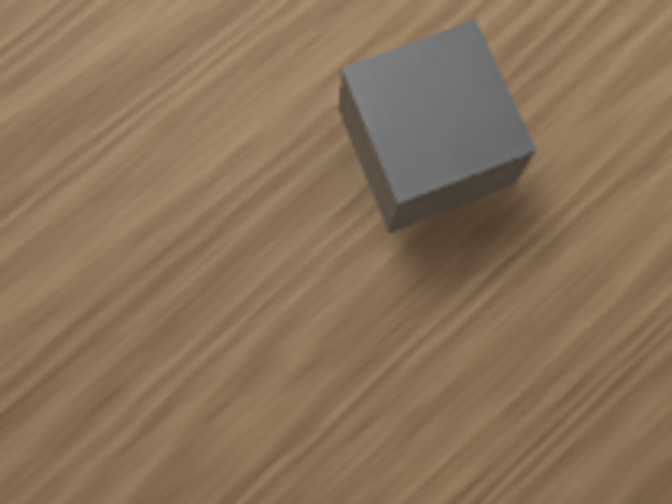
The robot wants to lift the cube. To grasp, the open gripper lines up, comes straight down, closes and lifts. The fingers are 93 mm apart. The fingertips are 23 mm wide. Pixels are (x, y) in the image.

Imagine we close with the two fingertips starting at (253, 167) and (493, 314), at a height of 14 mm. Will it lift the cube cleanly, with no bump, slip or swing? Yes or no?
No
